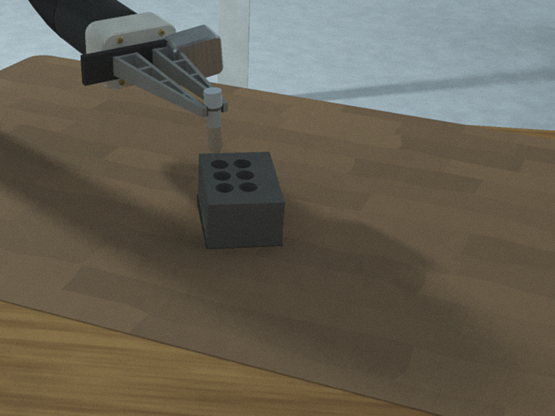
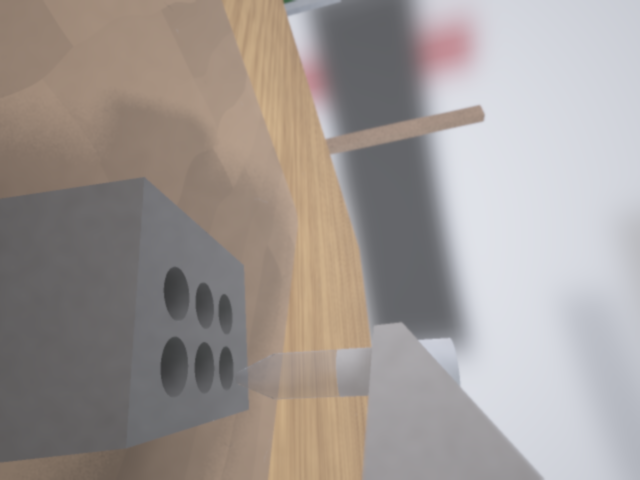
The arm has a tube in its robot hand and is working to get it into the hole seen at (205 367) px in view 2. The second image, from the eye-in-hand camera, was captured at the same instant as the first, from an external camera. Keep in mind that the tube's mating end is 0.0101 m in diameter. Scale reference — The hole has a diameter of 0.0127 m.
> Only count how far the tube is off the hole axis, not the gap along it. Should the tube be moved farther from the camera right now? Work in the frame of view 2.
Yes
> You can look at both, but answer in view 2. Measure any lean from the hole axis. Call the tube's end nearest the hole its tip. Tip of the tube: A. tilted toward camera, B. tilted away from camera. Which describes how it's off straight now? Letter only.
B
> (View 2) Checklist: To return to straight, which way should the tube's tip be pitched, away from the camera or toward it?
The tip should be pitched 4° toward the camera.
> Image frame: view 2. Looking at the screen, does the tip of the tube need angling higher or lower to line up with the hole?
Lower
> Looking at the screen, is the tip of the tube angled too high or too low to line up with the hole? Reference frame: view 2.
Too high
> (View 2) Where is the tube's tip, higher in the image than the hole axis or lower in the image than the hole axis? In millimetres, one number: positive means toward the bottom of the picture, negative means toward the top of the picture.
3.4
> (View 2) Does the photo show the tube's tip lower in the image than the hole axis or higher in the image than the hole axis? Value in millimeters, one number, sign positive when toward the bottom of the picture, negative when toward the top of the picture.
3.4
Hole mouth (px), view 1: (222, 175)
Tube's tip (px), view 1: (215, 157)
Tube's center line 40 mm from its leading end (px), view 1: (213, 103)
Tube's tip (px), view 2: (237, 377)
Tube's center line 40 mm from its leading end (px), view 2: (410, 368)
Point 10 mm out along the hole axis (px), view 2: (242, 362)
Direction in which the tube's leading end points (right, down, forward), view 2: [-0.99, 0.10, 0.13]
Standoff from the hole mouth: 10.8 mm
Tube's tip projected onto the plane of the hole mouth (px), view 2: (193, 383)
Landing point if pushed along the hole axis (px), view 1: (215, 171)
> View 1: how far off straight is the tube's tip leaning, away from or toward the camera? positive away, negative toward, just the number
-3°
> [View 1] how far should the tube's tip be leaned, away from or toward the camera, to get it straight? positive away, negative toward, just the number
+3°
